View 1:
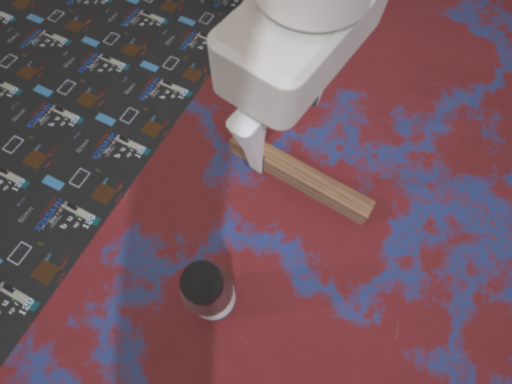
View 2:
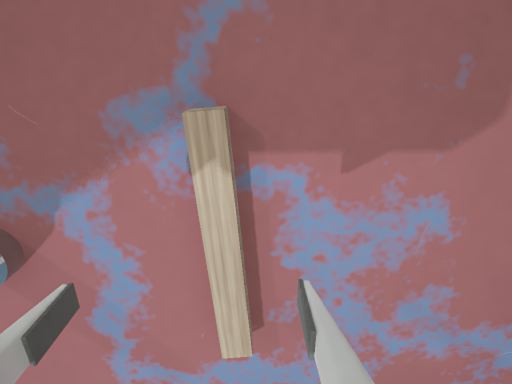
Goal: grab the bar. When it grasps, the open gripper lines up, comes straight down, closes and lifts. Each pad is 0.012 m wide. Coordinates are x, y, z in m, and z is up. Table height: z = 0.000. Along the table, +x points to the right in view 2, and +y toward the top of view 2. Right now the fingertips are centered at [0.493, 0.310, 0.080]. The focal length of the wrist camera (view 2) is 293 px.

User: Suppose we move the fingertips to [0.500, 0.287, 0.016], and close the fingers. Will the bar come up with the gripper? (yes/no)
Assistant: yes

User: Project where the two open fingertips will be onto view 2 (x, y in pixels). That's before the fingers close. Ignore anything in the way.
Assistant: [153, 254] and [291, 252]
